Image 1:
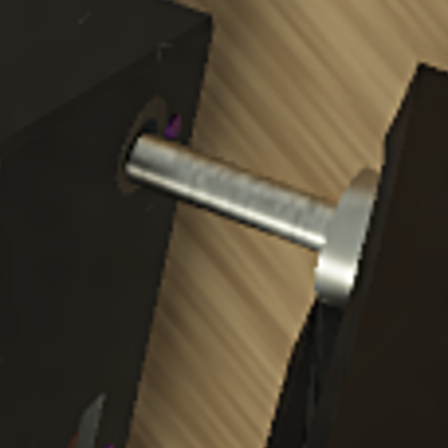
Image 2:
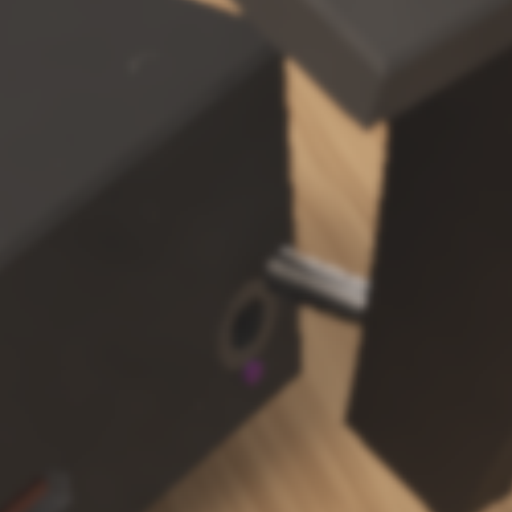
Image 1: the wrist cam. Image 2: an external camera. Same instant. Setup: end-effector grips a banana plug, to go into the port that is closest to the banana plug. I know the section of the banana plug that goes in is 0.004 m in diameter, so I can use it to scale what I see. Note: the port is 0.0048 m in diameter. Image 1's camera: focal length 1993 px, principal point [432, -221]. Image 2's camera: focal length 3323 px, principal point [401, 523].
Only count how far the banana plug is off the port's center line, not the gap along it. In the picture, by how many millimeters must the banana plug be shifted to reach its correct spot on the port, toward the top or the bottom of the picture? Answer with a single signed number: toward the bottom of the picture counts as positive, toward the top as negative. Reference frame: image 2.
+5.1 mm

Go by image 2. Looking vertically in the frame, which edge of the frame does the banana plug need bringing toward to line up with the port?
The bottom edge

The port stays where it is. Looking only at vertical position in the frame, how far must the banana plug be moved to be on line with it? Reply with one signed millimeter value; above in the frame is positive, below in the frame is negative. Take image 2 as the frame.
-5.1 mm

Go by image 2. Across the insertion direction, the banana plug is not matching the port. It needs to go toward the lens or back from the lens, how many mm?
Back from the lens, 2.6 mm.

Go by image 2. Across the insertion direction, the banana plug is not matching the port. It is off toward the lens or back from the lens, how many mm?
Toward the lens, 2.6 mm.
